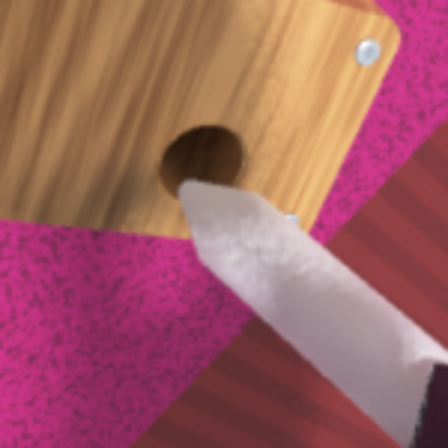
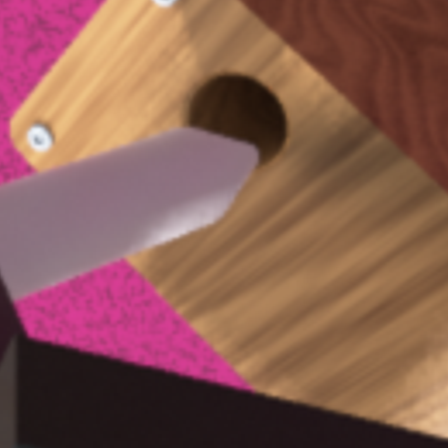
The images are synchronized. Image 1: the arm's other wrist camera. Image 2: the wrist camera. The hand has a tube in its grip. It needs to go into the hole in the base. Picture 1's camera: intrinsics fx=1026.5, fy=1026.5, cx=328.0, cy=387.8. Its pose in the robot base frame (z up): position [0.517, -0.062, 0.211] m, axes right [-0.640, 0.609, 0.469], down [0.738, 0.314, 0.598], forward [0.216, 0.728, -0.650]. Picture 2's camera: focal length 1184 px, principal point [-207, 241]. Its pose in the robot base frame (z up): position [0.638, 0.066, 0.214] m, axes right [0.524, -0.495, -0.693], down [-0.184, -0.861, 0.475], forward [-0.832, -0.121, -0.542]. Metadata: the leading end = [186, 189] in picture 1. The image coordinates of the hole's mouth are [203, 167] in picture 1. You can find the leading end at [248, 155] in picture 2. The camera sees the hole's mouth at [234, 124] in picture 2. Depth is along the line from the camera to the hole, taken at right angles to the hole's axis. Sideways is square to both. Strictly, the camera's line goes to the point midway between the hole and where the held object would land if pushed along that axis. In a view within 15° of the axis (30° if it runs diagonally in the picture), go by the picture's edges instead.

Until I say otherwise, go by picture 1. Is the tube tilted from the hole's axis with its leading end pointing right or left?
Left
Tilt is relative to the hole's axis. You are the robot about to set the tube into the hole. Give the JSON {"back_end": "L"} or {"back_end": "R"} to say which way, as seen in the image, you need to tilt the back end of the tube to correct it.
{"back_end": "L"}
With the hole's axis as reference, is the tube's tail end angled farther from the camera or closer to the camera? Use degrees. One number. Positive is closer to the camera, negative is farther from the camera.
-8
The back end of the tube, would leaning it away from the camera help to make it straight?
No
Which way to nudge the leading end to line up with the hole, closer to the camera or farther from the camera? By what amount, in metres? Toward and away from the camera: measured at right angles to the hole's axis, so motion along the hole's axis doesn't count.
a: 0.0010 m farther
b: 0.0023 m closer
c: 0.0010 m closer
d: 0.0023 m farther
d
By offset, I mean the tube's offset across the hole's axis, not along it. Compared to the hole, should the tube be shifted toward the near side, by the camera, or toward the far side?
Toward the far side, 2.3 mm.
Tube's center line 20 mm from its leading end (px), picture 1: [269, 262]
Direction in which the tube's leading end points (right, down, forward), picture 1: [-0.65, -0.60, 0.47]
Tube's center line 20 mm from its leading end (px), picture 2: [144, 193]
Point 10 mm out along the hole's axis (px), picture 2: [201, 152]
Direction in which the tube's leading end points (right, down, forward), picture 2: [0.83, -0.26, 0.50]
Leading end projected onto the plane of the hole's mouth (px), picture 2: [264, 141]
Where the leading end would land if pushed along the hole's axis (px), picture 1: [175, 170]
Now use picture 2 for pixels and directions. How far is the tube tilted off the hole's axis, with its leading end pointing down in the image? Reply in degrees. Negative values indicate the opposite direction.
14
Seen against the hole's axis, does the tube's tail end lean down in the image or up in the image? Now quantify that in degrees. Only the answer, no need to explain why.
14° up
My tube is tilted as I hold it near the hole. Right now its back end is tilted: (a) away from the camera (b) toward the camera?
a
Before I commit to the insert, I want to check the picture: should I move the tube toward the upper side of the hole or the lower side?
Move it toward the upper side in the picture.
